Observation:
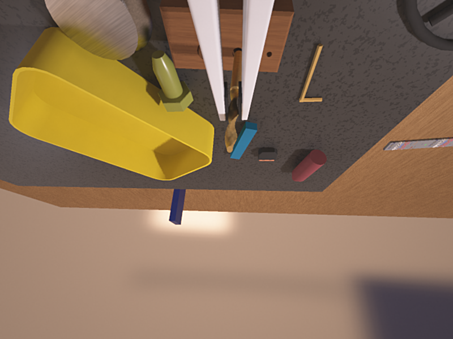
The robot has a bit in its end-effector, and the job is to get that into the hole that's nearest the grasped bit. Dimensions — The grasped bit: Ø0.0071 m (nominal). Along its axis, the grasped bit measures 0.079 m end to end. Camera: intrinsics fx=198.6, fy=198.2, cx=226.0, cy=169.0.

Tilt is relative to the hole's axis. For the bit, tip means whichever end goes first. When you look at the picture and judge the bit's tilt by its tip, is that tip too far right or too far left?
The tip is too far right.
